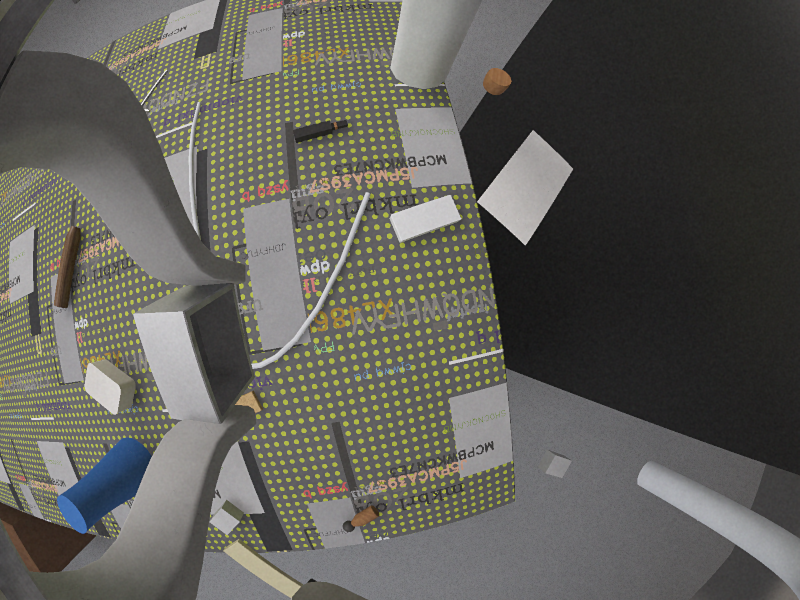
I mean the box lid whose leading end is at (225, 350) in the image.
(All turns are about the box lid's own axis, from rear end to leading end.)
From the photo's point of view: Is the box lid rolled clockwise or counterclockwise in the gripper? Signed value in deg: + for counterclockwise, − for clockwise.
19

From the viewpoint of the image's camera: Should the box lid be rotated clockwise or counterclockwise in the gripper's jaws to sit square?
clockwise

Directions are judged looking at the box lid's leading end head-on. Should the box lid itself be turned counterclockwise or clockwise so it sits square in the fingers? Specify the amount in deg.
19° clockwise
